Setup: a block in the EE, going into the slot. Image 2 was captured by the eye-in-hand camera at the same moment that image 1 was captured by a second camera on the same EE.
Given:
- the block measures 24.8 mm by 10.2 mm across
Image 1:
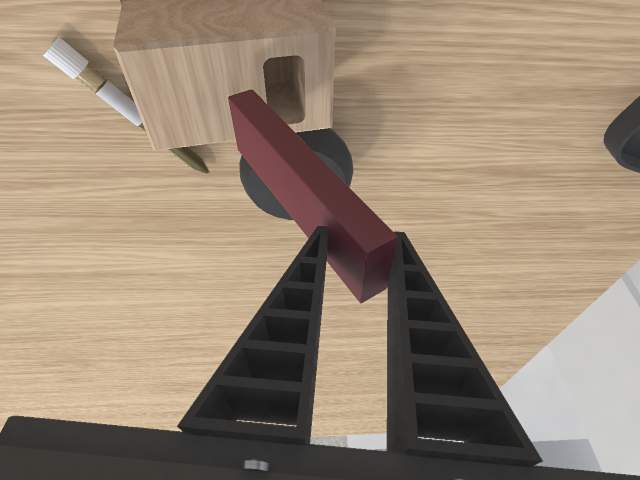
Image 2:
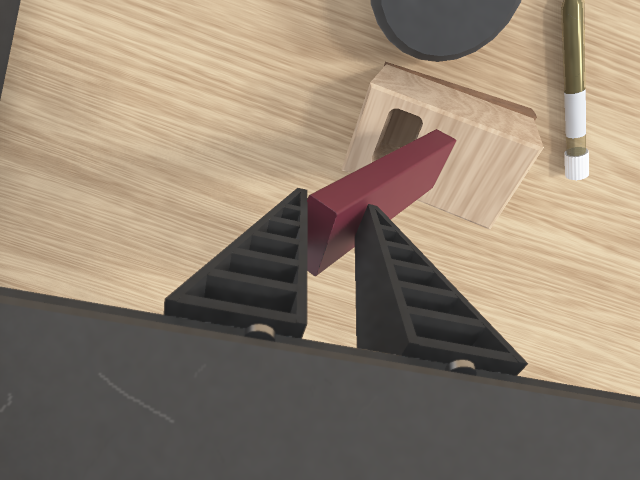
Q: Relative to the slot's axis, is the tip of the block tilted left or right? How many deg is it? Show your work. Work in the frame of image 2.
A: Tip at (434, 159)
50 mm back along its center line: (374, 197)
If it were straight, that would be at (420, 218)
The difference has a component of 50.5 px left
At about 3.0 px/mm, that's 50.5 / 3.0 = 16.8 mm
Its tail end leans asin(16.8 / 50) = 20° that way, so its tip points right
Answer: Right, 20°
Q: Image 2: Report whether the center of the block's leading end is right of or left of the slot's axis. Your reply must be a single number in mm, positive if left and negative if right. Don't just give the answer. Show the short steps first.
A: Tip at (434, 159), slot at (395, 143)
Gap along the axis ≈ 10.5 mm
Pushed straight in, it lands at (436, 150)
Its miss has a component of 40.6 px right
Scale that way ≈ 2.23 px/mm
Offset = 40.6 / 2.23 = 18.2 mm
Answer: -18.2
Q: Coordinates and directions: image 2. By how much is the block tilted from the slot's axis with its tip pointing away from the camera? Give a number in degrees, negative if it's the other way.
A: 0
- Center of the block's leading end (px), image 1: (245, 121)
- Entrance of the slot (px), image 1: (285, 92)
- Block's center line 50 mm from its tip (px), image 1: (312, 197)
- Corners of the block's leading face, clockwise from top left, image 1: (227, 96), (252, 88), (260, 142), (237, 151)
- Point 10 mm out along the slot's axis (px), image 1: (290, 106)
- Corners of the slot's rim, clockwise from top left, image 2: (391, 105), (425, 118), (399, 177), (368, 165)
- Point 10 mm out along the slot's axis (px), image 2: (392, 151)
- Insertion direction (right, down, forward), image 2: [0.30, -0.52, 0.80]
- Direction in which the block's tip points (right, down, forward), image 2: [0.60, -0.37, 0.71]
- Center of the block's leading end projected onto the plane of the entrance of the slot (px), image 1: (242, 106)
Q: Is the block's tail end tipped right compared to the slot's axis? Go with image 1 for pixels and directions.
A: Yes
